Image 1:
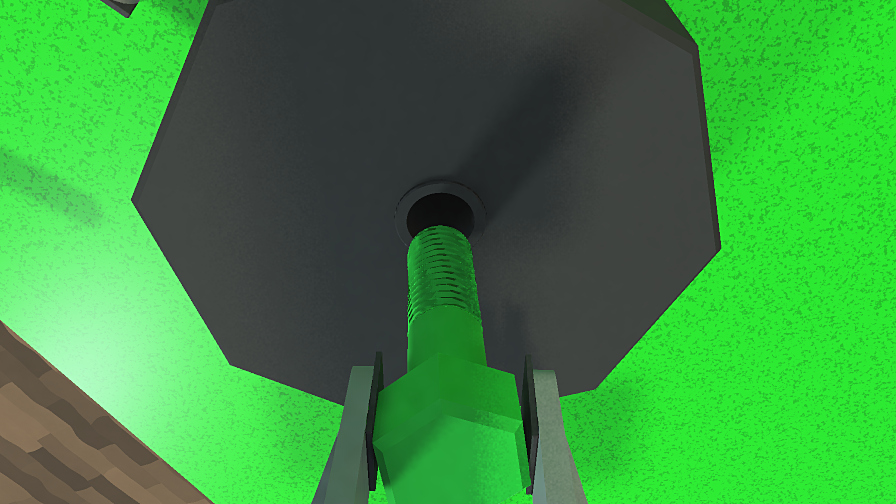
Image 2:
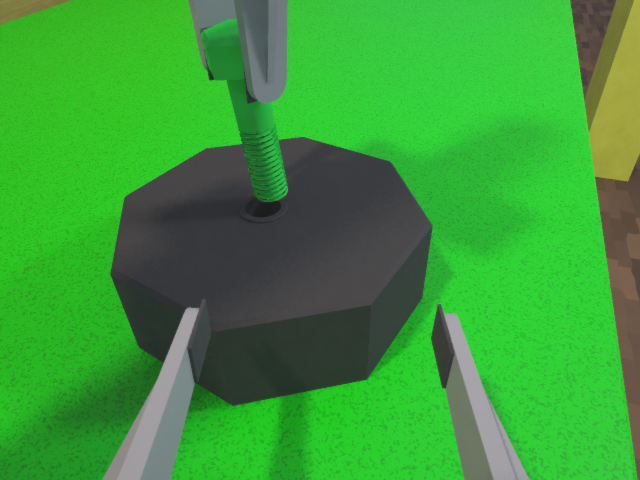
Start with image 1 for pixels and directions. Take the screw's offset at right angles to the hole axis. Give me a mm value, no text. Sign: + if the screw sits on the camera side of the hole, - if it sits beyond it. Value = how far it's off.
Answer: -5.3
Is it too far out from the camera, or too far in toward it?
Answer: Too far out from the camera, 5.3 mm.
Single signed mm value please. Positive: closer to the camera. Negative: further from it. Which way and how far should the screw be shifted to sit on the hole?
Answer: 5.3
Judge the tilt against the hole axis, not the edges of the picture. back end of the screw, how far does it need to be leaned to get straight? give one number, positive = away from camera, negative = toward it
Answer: +6°
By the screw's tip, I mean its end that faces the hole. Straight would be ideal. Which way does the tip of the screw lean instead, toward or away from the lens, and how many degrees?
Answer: Away from the lens, 6°
